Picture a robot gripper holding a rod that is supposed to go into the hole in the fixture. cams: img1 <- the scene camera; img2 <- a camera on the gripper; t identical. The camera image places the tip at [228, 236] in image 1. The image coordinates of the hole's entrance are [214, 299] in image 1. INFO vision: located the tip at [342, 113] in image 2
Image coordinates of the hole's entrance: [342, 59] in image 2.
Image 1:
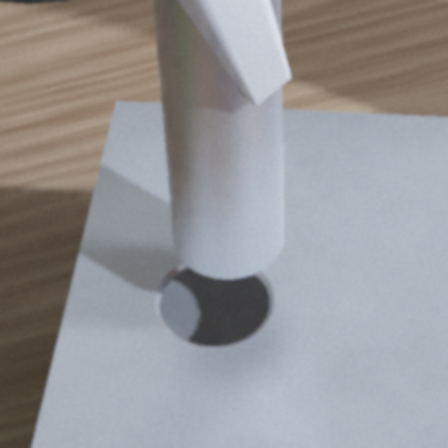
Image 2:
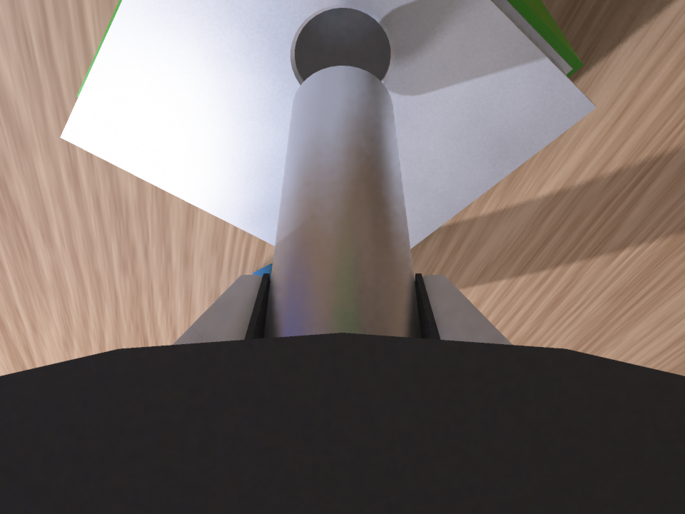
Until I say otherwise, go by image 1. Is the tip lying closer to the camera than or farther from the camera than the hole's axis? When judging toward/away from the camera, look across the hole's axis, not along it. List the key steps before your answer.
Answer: Image 1: tip at [228, 236], hole at [214, 299]
Image 2: tip at [342, 113], hole at [342, 59]
Let g be the gap along the axis, d the offset away from image 1's camera, and s the offset to the right in image 1
s ≈ 4.4 mm
In image 1 it looks 15.0 mm out along the axis: 0.64 g + 0.76 d - 0.01 s = 15.0
In image 2 it looks -0.1 mm across the axis (right is positive): 0.87 d - 0.5 s = -0.1
Solving: g = 20.6 mm, d = 2.4 mm
Final answer: farther
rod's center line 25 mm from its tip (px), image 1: [225, 163]
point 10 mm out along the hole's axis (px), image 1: [212, 273]
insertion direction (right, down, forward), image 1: [0.05, 0.77, 0.64]
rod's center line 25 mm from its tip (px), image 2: [342, 172]
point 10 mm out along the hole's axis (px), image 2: [342, 76]
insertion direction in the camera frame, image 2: [0.00, -0.74, 0.67]
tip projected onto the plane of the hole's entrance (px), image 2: [342, 75]
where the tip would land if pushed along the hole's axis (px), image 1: [231, 291]
